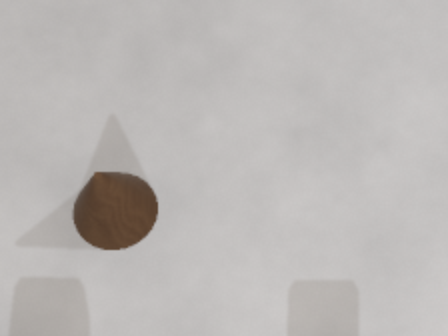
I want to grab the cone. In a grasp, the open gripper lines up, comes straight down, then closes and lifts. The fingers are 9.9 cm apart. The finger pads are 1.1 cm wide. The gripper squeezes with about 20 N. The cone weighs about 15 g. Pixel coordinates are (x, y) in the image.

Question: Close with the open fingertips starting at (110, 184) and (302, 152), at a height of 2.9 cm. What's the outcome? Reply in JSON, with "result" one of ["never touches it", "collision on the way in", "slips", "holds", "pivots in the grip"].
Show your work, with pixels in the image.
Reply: Way in: a finger hits the cone at (101, 174).
Answer: {"result": "collision on the way in"}
